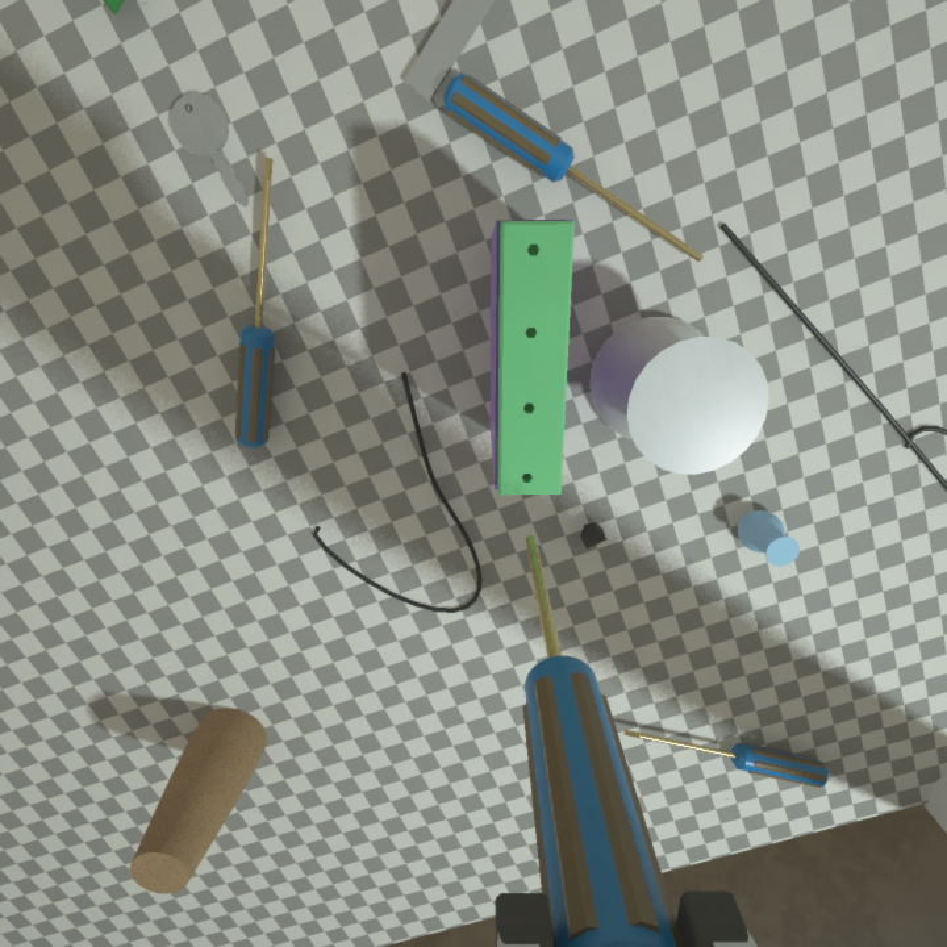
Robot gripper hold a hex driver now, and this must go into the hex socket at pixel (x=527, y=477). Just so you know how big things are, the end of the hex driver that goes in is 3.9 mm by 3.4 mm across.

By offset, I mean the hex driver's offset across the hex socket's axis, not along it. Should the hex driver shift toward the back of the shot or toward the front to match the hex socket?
Toward the front
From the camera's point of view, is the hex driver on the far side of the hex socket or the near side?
The far side
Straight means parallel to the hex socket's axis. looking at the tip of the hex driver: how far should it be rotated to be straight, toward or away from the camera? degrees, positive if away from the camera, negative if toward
-1.7°
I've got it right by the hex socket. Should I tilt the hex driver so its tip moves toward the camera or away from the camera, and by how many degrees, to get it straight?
Tip toward the camera, 1.7°
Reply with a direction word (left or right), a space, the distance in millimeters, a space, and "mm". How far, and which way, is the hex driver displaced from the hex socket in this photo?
left 3.9 mm
